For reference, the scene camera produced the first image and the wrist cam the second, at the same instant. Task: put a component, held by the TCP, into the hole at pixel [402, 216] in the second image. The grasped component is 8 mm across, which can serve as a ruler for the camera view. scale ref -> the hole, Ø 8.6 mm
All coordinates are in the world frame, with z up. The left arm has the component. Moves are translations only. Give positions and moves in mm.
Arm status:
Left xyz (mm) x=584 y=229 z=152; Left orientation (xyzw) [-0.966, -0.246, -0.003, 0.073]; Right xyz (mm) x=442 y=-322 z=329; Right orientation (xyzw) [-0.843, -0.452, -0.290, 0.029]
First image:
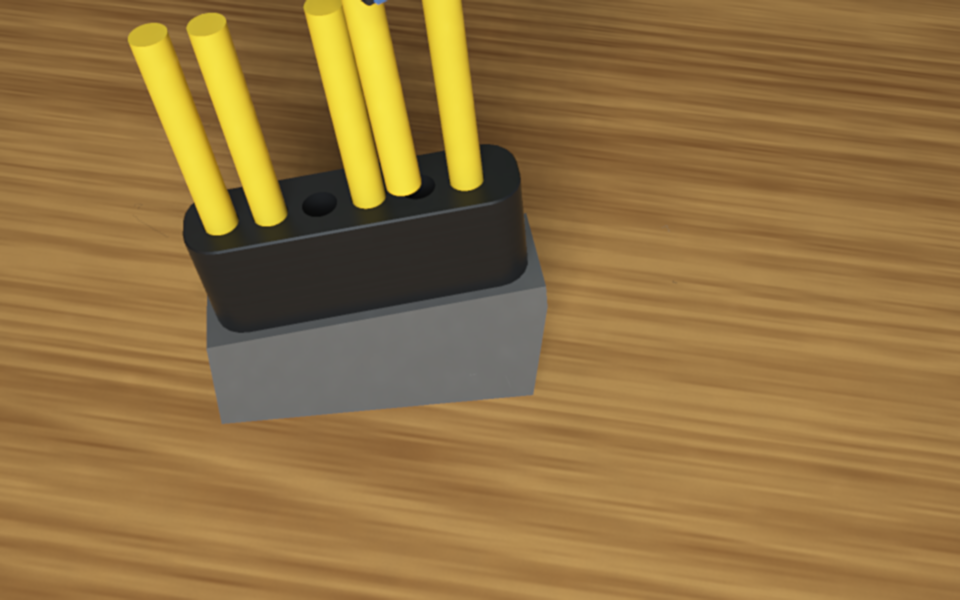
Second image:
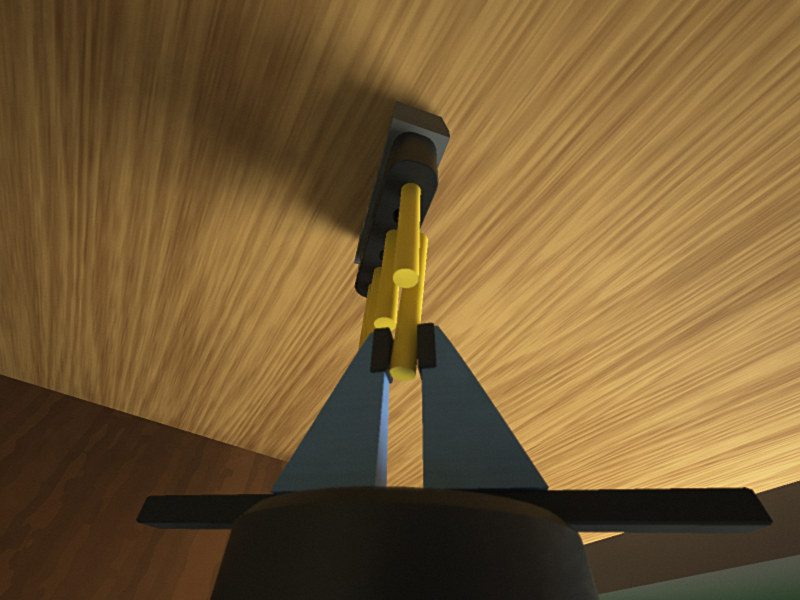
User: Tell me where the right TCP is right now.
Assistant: x=442 y=-322 z=329

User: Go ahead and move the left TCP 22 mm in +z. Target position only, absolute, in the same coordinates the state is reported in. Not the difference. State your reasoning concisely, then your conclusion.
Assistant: Now at x=584 y=229 z=152
Move by x=0 y=0 z=22
x: 584 + 0 = 584
y: 229 + 0 = 229
z: 152 + 22 = 174
Answer: x=584 y=229 z=174
